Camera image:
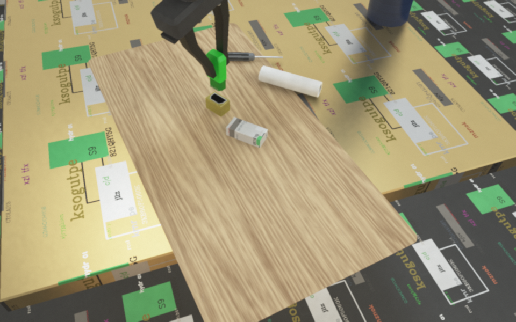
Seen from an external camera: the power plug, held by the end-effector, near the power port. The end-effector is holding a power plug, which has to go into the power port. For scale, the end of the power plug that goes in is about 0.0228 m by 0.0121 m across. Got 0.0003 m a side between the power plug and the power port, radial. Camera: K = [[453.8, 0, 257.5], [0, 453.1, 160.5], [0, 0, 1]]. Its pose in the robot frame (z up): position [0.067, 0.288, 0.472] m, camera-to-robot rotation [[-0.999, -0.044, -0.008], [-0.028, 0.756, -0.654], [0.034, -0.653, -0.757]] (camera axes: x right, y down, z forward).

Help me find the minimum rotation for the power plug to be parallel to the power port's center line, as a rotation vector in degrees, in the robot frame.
[0, 0, 0]

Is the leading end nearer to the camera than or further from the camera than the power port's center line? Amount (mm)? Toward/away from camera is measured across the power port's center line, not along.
Hard to tell from this view: somewhere between 6 mm nearer and 4 mm further. I'd look again from closer, or from another side.

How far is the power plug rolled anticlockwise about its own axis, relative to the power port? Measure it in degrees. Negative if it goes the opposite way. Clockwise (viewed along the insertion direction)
0.0

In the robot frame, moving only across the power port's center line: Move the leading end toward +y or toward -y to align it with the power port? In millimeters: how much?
0 mm

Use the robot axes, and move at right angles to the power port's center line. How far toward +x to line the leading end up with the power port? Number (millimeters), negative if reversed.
0

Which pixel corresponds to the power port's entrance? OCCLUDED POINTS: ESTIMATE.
[217, 98]

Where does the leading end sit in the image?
[217, 87]

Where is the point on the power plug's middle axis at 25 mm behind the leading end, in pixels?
[216, 73]

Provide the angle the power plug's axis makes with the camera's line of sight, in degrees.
50.1

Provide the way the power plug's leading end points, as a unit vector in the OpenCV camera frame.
[-0.03, 0.65, 0.76]

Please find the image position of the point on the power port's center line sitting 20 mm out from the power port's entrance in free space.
[217, 88]

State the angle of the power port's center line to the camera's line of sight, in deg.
48.6

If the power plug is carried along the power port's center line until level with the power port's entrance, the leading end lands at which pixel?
[217, 98]
